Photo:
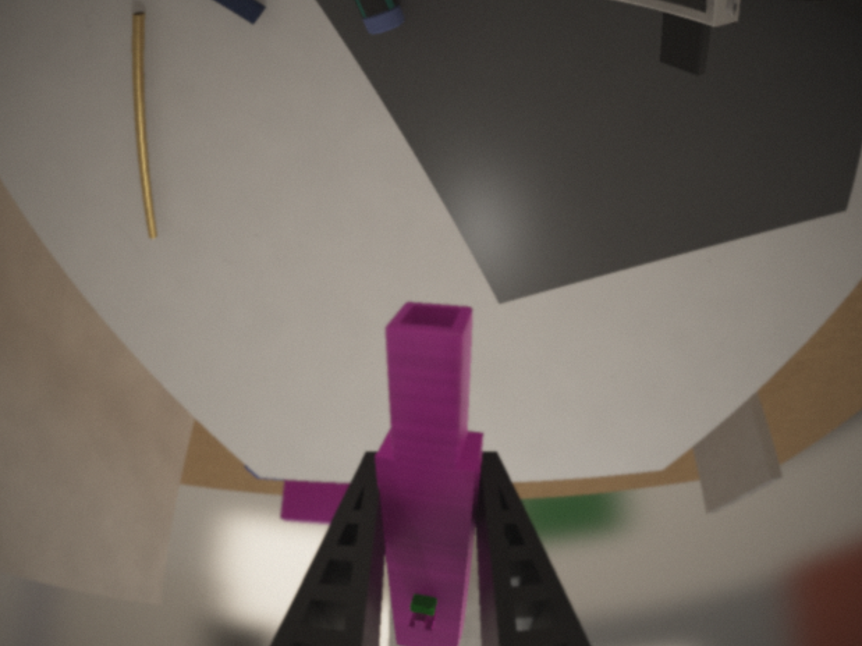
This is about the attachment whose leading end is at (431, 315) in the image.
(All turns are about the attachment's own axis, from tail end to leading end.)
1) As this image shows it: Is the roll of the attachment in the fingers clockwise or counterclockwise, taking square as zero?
Clockwise
